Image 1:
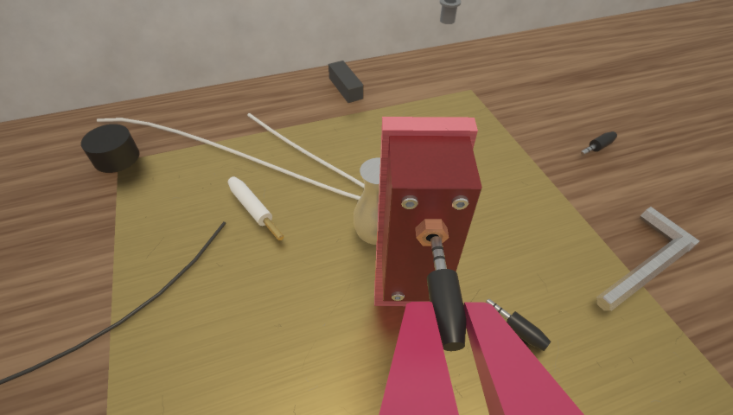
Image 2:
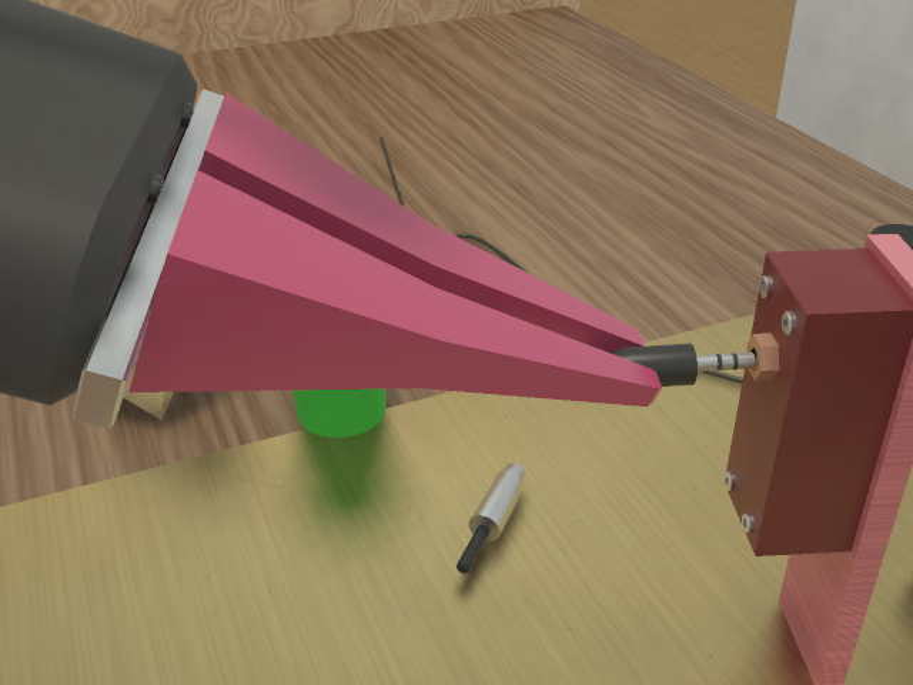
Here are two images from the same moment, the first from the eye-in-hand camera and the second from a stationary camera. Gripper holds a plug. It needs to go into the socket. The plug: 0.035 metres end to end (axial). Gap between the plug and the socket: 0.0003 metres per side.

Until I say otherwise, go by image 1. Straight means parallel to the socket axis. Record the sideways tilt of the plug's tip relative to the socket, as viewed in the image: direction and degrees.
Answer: Left, 2°

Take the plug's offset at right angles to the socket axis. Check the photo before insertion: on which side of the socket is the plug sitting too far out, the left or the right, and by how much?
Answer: The right, 1 mm
